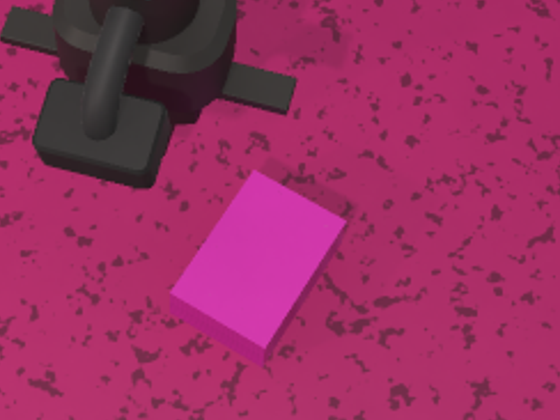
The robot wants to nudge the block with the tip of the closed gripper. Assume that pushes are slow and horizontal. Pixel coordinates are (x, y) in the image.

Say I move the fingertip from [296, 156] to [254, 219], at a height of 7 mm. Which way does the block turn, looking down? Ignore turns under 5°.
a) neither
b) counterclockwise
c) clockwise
b
